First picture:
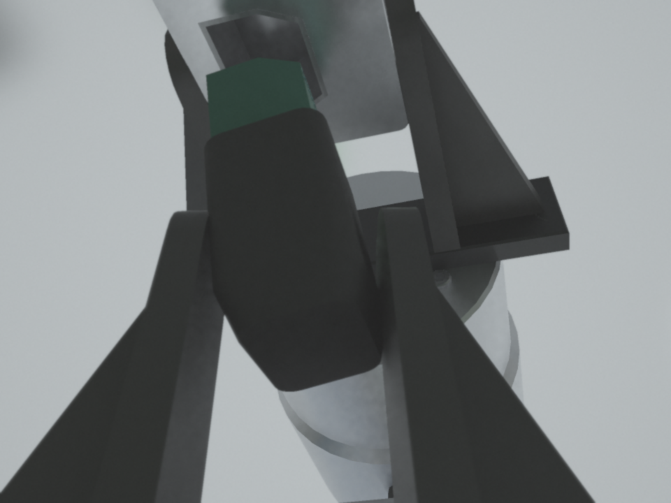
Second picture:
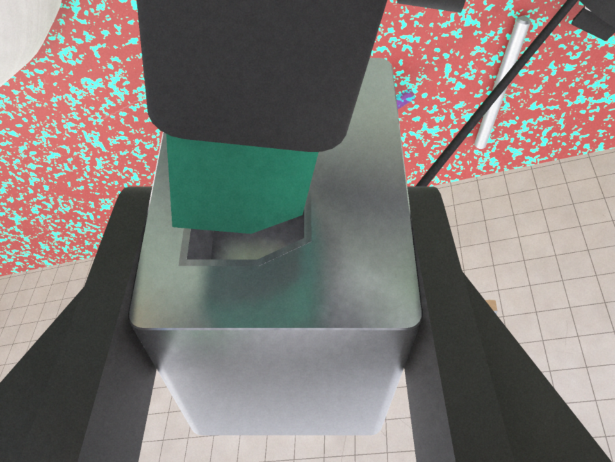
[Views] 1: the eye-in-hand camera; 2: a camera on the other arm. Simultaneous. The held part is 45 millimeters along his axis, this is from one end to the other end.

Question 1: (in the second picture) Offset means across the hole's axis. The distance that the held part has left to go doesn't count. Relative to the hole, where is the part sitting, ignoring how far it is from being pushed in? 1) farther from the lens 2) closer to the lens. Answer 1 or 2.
2
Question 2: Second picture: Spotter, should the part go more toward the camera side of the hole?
No
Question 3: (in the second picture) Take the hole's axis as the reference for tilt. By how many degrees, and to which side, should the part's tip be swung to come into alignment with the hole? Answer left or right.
9 degrees, right
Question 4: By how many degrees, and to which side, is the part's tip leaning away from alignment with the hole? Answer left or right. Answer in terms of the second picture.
9 degrees, left
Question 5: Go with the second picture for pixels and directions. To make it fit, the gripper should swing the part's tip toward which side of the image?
Right
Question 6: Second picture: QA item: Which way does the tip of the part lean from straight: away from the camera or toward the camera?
The tip leans 2° away from the camera.
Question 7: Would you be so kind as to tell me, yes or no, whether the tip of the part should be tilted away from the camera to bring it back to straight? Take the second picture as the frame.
No
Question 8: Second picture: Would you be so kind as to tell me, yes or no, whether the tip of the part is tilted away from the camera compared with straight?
Yes
